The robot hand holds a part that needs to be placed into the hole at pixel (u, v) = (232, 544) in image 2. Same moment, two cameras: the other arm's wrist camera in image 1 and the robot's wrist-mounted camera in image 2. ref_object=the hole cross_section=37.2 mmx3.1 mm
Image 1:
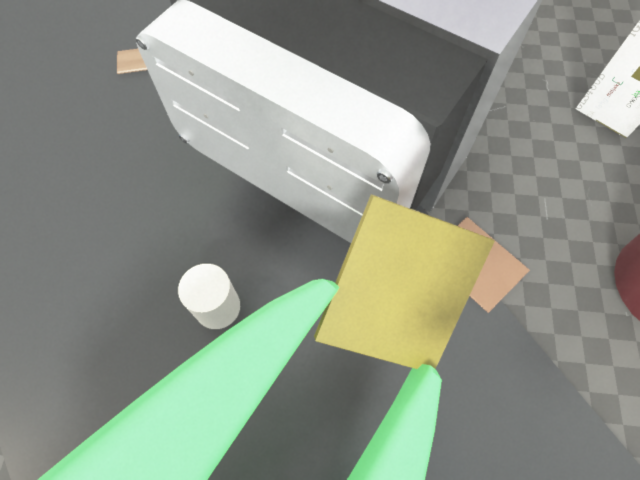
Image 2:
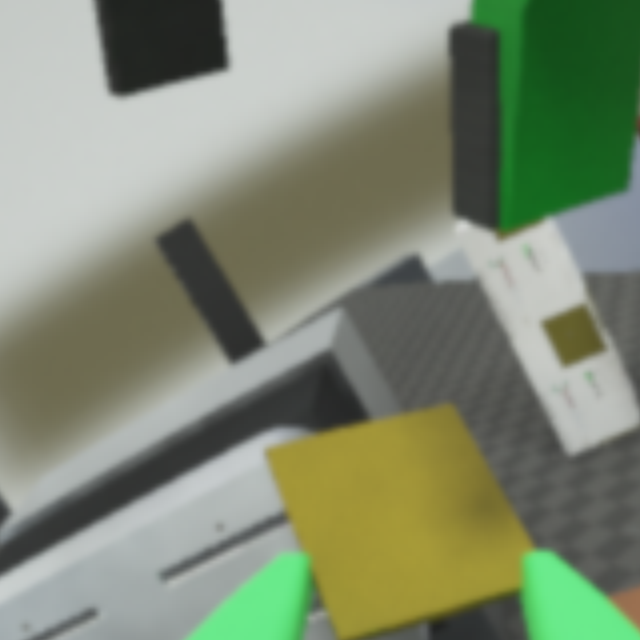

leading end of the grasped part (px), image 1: [434, 217]
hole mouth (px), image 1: [330, 158]
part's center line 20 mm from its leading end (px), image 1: [405, 285]
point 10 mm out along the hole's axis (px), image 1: [312, 181]
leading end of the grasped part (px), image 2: [359, 428]
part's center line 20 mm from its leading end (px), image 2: [398, 509]
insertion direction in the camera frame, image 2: [0.02, -0.45, 0.89]
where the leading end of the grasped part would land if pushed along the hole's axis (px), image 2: [362, 414]
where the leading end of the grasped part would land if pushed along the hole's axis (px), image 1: [447, 197]
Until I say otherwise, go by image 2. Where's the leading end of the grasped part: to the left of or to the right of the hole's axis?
right
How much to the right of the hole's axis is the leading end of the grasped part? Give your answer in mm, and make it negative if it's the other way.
18.0
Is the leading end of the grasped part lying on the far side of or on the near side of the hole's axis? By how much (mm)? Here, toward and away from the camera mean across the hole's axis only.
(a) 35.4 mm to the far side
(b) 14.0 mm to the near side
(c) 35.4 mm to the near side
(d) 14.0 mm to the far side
c
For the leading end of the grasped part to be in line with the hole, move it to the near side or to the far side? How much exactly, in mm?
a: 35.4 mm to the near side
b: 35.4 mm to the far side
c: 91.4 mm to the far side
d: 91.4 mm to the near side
b
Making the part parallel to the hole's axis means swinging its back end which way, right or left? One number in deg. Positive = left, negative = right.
29
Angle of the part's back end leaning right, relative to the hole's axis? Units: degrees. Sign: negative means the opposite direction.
29
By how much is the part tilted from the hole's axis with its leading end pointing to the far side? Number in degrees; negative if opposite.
-20
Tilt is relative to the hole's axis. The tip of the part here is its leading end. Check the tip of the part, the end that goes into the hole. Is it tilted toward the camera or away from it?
Toward the camera
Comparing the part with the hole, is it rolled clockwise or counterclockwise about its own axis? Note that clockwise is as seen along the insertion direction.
clockwise
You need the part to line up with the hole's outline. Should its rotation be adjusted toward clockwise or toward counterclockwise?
It should be adjusted toward counterclockwise.
